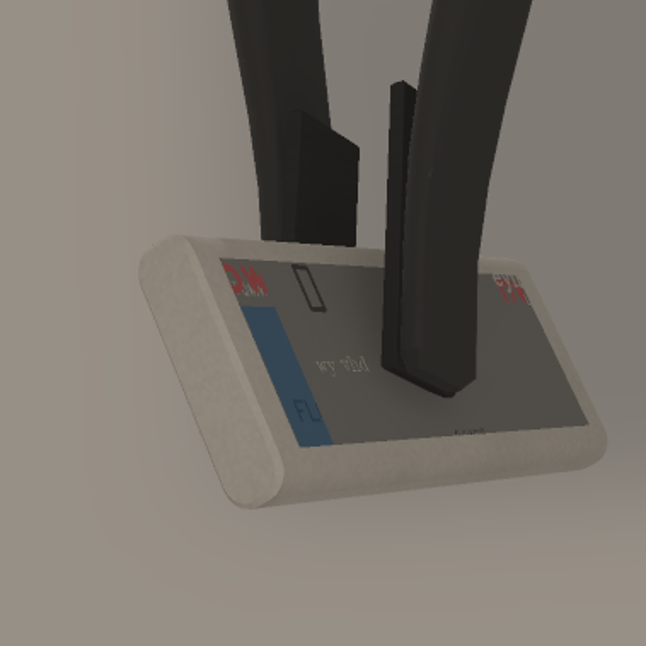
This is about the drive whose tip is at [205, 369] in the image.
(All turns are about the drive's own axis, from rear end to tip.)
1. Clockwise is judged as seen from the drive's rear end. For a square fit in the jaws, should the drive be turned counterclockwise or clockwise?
Counterclockwise

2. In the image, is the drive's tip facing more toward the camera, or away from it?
Toward
